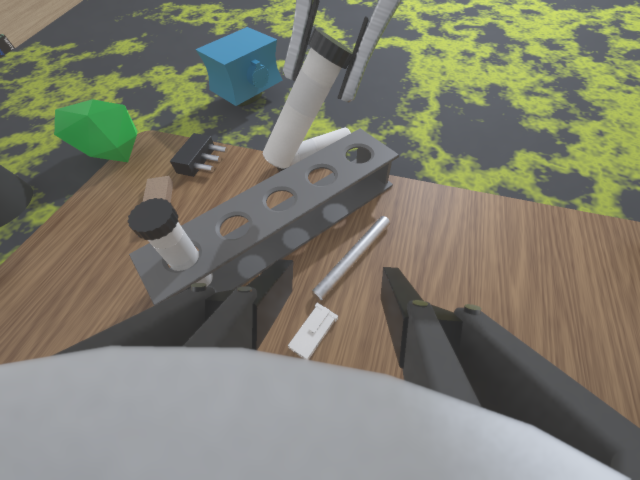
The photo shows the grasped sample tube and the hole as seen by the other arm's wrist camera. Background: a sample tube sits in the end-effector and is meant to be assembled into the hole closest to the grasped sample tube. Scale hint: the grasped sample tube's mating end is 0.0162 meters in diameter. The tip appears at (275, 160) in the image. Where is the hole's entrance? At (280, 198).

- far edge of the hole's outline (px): (278, 188)
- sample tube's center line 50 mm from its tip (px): (319, 72)
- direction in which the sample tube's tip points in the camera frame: [-0.49, 0.68, 0.55]
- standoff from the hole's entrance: 27.5 mm
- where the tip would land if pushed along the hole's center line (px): (282, 194)
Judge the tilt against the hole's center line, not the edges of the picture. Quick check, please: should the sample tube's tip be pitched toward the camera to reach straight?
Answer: No
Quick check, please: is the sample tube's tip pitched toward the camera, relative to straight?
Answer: Yes
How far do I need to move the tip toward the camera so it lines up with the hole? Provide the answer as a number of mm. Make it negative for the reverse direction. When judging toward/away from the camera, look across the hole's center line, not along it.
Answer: 3.5
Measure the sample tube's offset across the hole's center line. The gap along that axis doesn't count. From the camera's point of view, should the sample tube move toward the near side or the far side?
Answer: Toward the near side.
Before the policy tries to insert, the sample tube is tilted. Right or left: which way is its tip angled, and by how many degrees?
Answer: Left, 34 degrees
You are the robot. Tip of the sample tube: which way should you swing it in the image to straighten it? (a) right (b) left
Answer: a
